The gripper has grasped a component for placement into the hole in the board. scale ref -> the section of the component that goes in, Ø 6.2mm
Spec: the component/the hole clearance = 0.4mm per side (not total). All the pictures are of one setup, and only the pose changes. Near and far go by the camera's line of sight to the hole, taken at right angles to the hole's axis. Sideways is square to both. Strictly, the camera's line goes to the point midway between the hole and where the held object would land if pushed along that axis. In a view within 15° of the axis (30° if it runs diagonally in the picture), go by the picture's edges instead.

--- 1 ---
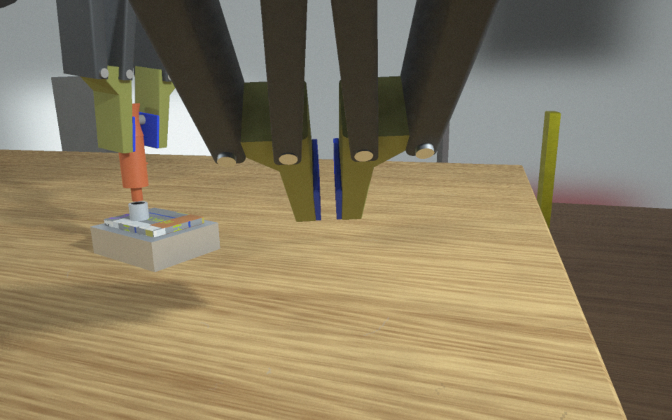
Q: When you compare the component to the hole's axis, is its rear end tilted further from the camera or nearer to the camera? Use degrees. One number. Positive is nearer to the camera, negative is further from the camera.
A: 0
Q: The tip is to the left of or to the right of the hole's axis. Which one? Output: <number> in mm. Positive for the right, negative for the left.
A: 0.0
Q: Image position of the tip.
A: (137, 200)
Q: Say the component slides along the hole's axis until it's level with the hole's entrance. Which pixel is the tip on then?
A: (137, 203)

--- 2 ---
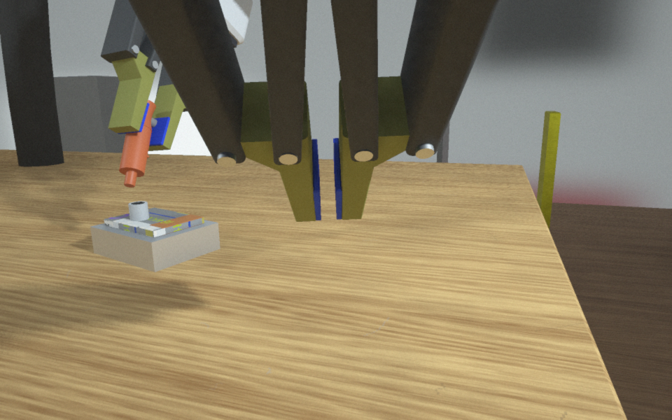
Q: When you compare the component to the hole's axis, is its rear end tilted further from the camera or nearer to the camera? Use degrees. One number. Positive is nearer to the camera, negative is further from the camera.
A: -31
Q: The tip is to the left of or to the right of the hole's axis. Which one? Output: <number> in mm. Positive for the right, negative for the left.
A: -3.5
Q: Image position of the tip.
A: (129, 185)
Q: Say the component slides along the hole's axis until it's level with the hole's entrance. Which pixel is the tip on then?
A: (131, 202)
